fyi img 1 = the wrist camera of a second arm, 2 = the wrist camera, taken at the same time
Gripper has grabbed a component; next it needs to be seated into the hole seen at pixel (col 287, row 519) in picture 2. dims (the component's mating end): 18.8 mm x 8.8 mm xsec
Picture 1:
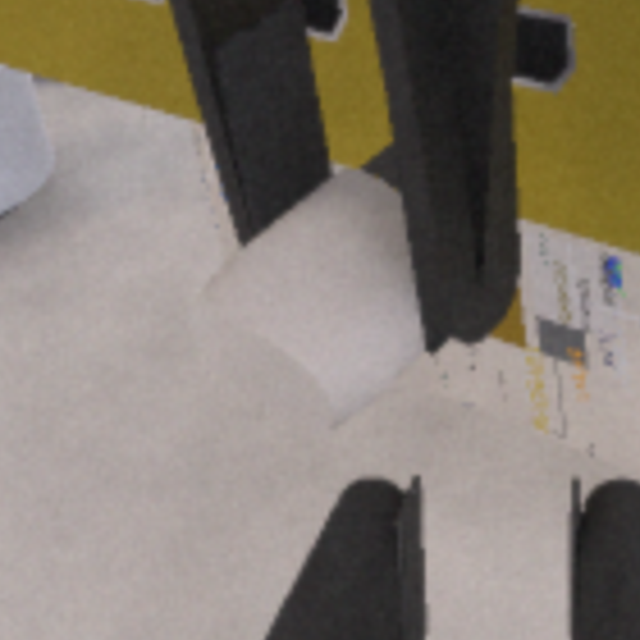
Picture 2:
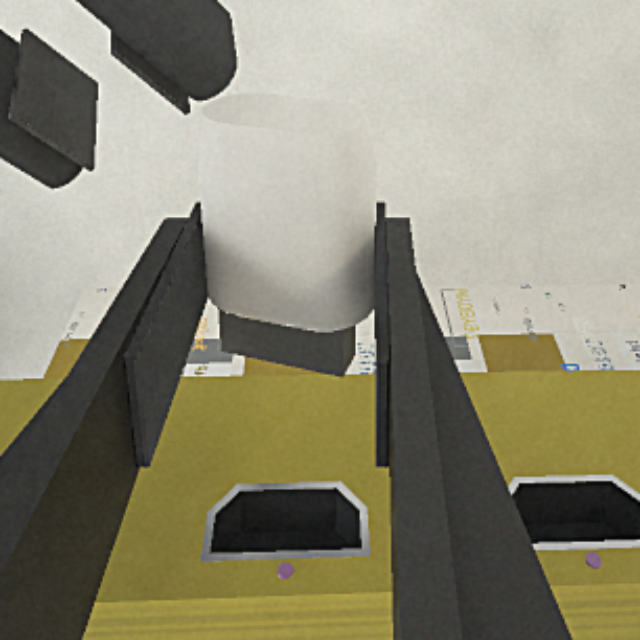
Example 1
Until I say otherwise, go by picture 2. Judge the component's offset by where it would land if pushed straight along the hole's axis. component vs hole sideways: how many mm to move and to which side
0.7 mm, left
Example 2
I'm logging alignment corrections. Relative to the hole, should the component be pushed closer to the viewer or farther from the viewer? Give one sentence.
It should be pushed closer to the viewer.
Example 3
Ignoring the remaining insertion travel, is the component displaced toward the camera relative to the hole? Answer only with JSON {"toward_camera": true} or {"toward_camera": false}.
{"toward_camera": false}
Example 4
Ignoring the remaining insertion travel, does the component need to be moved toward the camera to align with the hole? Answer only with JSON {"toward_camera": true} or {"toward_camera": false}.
{"toward_camera": true}
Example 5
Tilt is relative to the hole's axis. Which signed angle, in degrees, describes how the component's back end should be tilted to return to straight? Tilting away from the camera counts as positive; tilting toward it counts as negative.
-3.1°
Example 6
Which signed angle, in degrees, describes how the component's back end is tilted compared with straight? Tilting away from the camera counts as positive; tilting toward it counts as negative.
+3.1°
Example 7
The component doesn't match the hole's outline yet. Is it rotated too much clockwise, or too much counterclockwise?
It's rotated too much clockwise.
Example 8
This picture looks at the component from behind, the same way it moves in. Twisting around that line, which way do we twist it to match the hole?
Counterclockwise.
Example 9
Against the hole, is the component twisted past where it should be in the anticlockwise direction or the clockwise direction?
clockwise
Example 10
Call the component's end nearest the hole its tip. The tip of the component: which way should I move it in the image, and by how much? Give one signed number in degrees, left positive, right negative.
1.9°
